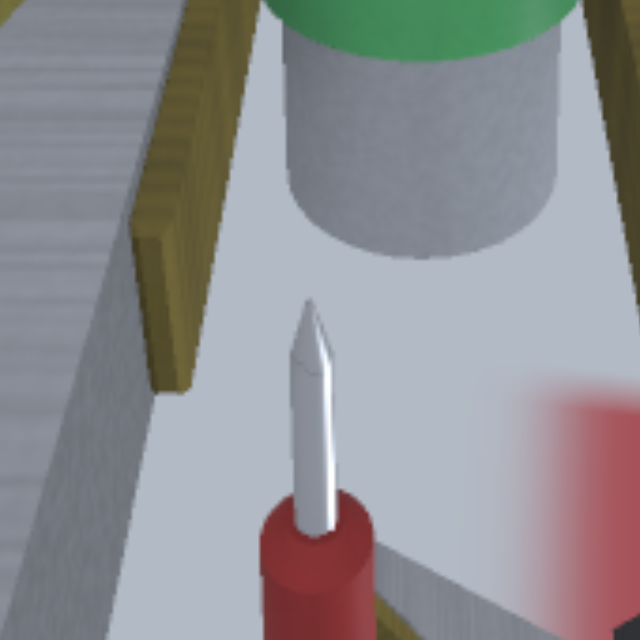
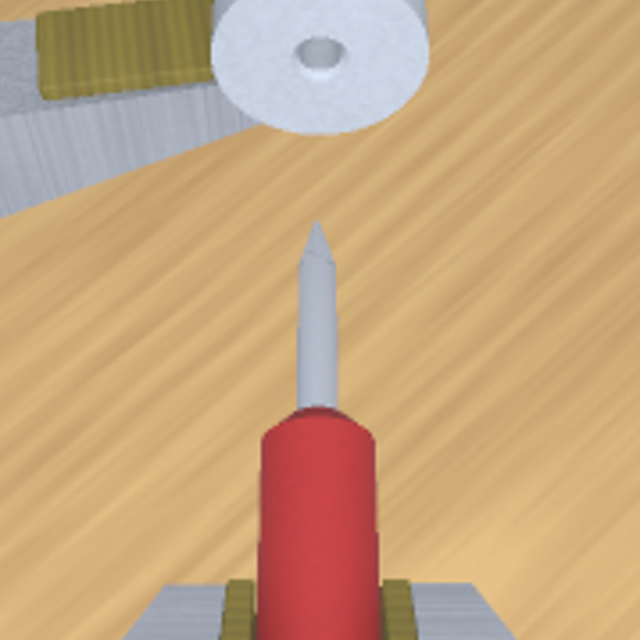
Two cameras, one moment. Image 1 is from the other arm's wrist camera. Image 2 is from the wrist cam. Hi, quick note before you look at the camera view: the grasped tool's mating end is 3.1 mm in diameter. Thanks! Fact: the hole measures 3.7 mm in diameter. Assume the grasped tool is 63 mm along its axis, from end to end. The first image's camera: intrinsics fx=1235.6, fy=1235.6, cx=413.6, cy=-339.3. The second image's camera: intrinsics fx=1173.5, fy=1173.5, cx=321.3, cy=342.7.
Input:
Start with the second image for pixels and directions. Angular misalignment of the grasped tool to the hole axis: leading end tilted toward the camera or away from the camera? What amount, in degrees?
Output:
0°
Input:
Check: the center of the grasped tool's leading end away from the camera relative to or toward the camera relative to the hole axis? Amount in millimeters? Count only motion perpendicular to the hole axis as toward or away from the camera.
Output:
Away, 7.9 mm
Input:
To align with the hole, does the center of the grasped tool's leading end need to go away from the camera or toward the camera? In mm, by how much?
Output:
Toward, 7.9 mm
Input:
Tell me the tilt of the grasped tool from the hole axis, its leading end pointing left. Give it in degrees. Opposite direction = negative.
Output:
0
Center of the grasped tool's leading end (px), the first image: (309, 301)
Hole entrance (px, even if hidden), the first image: (421, 162)
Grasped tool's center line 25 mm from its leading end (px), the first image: (318, 579)
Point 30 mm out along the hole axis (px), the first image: (422, 511)
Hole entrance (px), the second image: (320, 59)
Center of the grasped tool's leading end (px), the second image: (316, 222)
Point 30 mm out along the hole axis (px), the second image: (322, 366)
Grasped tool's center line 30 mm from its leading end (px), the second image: (318, 557)
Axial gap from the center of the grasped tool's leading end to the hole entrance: 11.0 mm
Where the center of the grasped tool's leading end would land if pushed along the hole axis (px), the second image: (316, 125)
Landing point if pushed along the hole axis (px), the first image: (305, 166)
